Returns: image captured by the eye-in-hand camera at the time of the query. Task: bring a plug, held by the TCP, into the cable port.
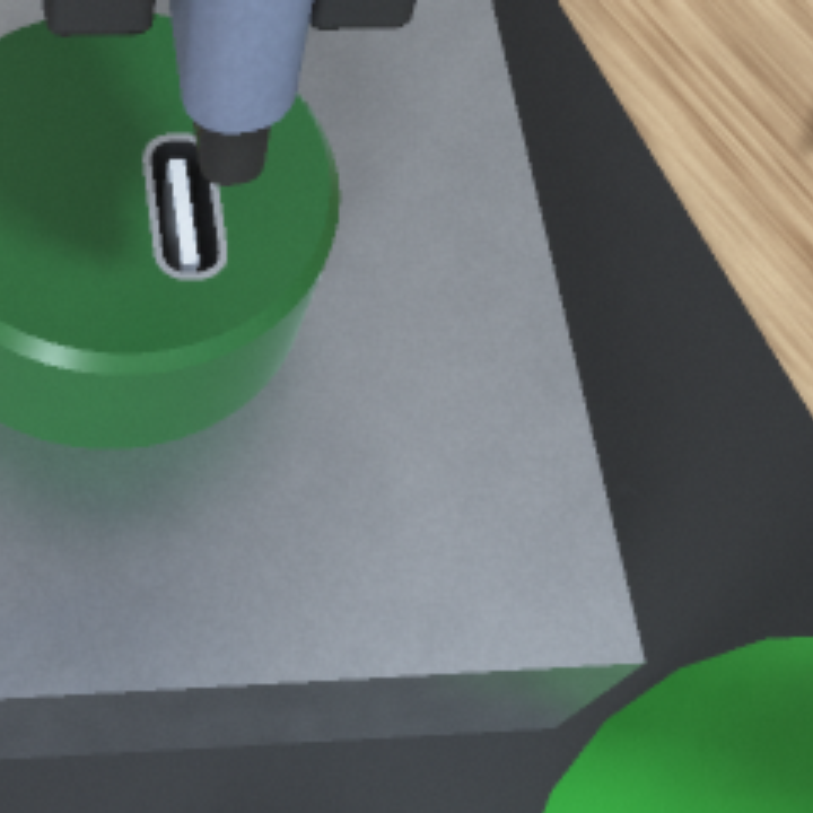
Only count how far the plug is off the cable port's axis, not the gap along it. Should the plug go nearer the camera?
No

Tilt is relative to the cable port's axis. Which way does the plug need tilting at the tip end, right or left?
Left

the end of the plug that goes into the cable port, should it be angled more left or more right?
left

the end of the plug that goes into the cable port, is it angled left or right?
right

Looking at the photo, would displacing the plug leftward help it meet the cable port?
Yes

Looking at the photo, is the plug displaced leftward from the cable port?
No

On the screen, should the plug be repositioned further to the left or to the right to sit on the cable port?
It should be repositioned further to the left.
